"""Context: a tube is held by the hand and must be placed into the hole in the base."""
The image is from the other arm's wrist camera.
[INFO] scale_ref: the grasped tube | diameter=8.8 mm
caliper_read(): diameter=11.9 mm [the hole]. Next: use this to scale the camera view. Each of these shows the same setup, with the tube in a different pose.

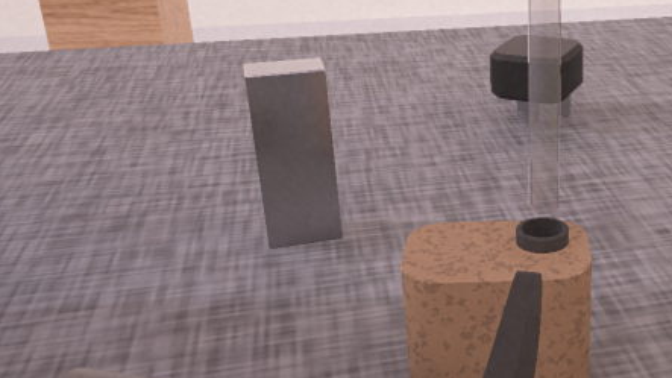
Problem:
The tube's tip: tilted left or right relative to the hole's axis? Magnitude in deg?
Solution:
0.4° left

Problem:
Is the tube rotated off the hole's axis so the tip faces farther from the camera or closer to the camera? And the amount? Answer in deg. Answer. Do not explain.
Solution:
3.5° farther

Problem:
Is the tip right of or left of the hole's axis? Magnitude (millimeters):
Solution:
0.5 mm right
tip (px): (544, 206)

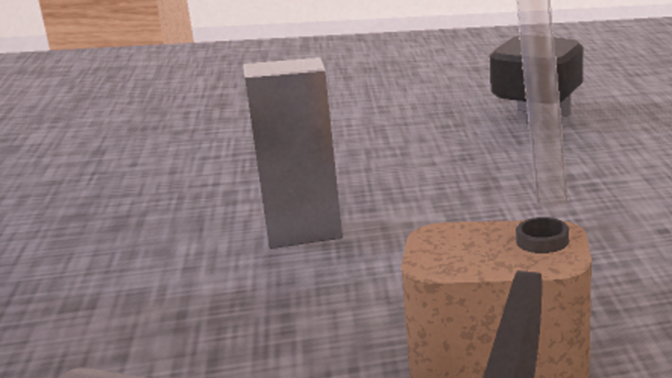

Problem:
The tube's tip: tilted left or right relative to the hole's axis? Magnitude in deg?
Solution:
5.1° right

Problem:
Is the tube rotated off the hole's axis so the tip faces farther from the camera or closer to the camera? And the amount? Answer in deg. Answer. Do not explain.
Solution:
6.2° closer

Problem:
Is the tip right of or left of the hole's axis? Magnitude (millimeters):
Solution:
2.8 mm right
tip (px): (552, 201)

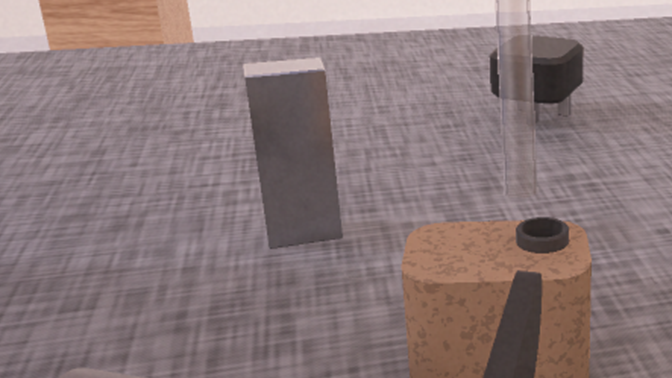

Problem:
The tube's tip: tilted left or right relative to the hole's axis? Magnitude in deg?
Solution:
1.7° right

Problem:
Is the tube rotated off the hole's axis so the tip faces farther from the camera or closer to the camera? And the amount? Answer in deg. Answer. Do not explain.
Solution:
7.4° closer

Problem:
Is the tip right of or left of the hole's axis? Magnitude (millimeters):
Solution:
5.7 mm left
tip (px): (521, 193)

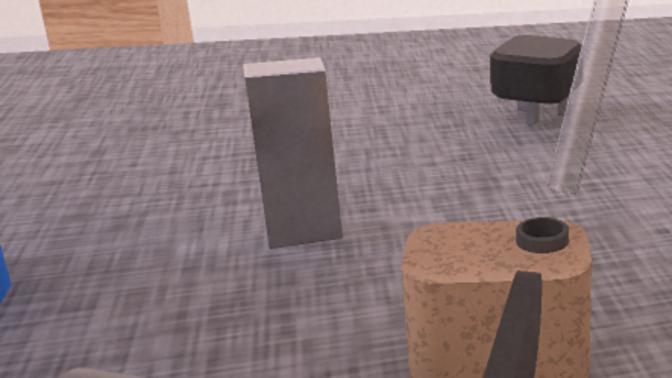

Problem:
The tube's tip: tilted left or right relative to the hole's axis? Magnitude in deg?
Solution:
14.1° left

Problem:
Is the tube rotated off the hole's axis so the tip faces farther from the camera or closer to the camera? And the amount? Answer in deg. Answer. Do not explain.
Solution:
10.3° closer

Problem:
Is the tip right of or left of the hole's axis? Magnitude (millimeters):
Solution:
5.4 mm right
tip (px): (562, 188)

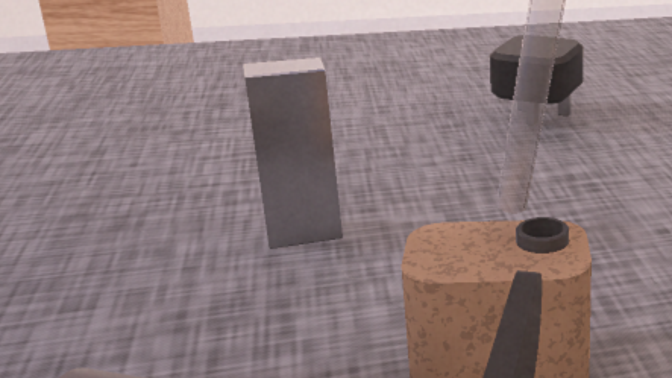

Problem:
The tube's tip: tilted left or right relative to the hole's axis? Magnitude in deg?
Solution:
9.0° left

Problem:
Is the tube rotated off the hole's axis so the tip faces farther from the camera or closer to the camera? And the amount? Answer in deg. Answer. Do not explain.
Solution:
13.8° farther

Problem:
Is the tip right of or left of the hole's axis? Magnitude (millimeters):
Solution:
8.6 mm left
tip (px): (511, 204)

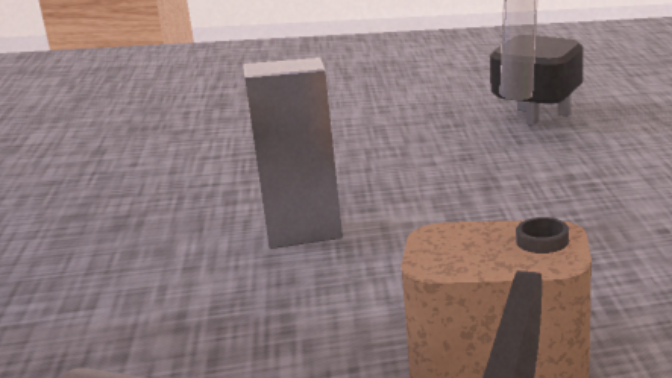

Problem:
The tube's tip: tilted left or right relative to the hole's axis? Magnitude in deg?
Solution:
3.5° left

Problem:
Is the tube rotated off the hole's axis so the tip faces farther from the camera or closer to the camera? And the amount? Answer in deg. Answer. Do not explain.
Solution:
4.1° farther

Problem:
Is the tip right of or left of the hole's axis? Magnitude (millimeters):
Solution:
6.7 mm left
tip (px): (516, 93)

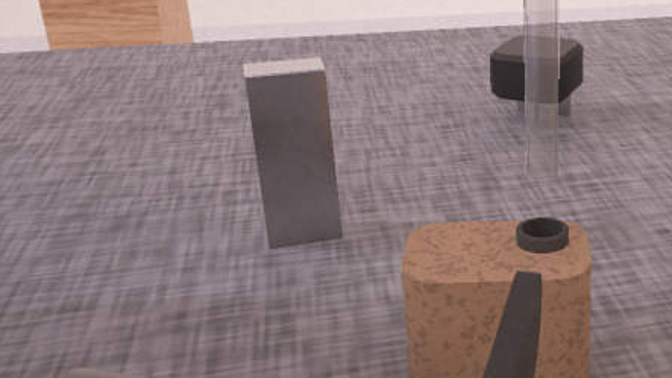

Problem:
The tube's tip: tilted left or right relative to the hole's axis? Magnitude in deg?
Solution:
0.0°

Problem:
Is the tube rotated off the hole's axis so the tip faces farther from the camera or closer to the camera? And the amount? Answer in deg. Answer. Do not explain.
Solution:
0.0°

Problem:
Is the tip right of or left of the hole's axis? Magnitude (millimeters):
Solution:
0.0 mm
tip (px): (542, 173)

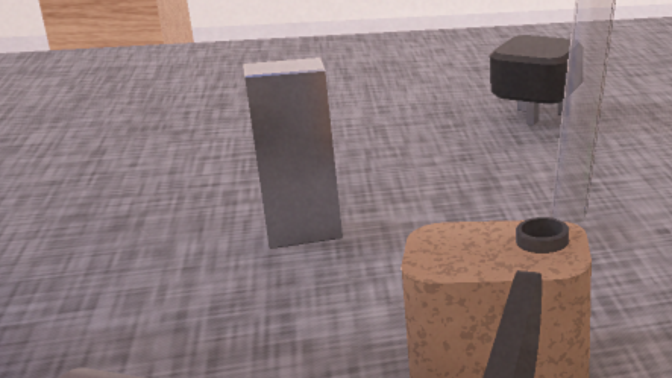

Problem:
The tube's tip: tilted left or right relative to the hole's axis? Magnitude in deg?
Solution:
6.0° left

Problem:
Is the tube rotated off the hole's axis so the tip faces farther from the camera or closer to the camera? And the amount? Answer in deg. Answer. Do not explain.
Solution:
2.6° farther

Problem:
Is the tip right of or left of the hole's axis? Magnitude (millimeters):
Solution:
6.7 mm right
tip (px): (568, 214)
